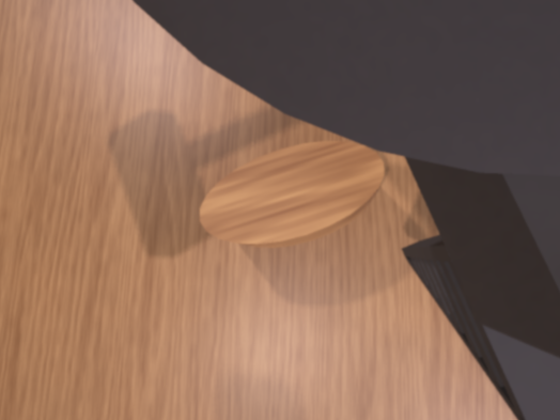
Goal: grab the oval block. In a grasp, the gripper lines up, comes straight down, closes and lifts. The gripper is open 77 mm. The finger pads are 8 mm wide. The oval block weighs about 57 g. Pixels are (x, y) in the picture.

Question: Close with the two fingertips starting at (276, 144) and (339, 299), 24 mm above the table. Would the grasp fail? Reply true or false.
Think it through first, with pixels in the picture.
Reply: Way in: clear.
The fingers overlap it by 16 mm from their tips.
Width at the pads: 37 mm
Once gripped, the pads press on it head-on.
Weight: about 57 g
Center of mass: (297, 199), 1 mm horizontally from the middle of where it's gripped
The pads can hold that.
Answer: false
